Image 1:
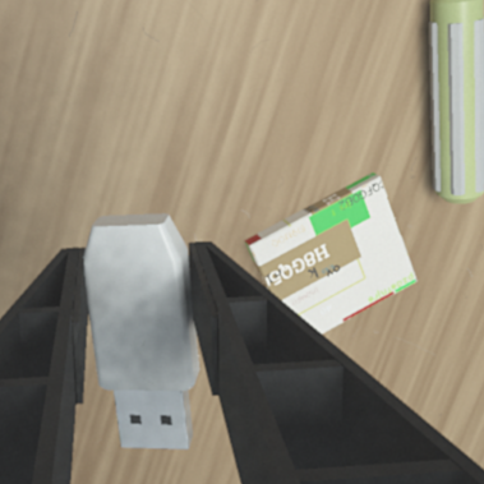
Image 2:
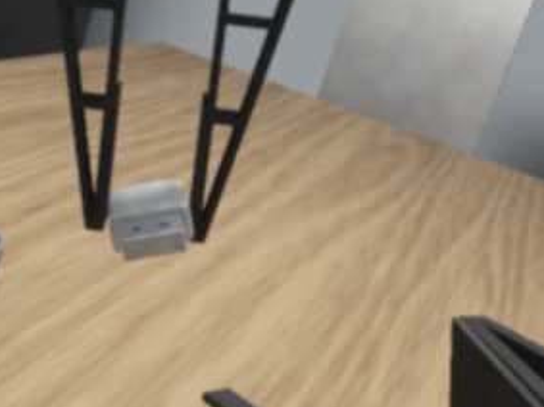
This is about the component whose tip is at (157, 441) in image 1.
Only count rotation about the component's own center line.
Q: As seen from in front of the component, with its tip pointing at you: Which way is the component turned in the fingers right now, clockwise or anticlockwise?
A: anticlockwise
